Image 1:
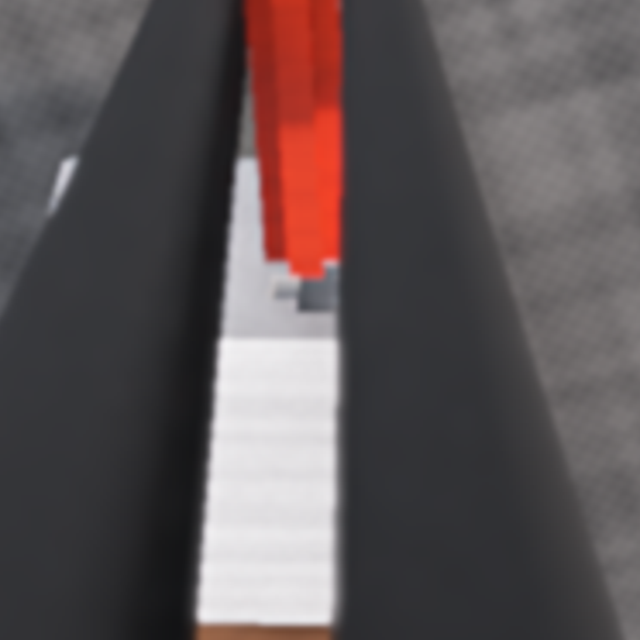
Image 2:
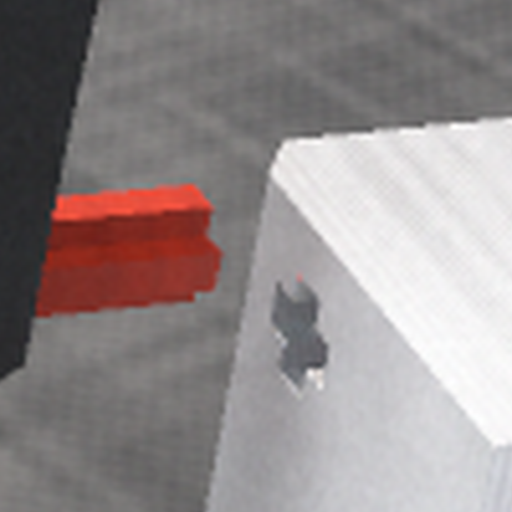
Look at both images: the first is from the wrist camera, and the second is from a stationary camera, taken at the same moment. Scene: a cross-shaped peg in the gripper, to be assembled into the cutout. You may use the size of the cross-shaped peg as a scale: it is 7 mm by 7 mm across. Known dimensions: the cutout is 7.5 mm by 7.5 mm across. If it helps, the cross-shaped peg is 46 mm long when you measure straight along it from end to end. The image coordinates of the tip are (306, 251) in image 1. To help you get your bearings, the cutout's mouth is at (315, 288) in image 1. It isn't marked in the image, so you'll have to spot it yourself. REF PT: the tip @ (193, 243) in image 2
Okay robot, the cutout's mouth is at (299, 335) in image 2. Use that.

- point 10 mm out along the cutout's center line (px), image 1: (315, 188)
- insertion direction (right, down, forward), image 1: [-0.02, 0.91, 0.42]
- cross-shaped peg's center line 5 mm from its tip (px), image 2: (123, 250)
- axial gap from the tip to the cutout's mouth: 9.1 mm
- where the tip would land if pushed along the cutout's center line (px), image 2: (322, 229)
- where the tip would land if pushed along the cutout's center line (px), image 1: (307, 344)
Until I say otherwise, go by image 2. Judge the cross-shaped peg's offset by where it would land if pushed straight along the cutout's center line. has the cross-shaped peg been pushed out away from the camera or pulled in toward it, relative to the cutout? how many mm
pulled in toward the camera, 5.2 mm
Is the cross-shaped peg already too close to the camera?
Yes
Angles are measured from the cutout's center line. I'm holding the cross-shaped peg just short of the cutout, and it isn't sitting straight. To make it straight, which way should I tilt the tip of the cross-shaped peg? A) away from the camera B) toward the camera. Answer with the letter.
B
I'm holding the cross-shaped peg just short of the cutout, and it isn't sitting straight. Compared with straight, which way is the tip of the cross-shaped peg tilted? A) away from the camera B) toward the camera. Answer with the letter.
A
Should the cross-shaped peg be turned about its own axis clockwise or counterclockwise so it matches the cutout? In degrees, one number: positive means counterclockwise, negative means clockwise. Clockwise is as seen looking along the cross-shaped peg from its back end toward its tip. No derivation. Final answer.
-2
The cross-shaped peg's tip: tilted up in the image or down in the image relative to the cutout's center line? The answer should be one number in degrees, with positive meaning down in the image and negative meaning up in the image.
0
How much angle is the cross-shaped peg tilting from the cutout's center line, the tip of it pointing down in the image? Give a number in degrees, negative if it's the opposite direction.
0
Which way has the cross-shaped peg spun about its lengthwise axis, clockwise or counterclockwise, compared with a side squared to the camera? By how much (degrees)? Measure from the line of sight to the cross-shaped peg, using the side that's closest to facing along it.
33° clockwise
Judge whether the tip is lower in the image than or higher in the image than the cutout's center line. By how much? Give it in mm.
6.7 mm higher
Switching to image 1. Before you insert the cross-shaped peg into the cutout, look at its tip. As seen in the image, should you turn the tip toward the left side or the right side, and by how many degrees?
The left side, 2 degrees
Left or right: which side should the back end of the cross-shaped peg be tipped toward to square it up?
Right
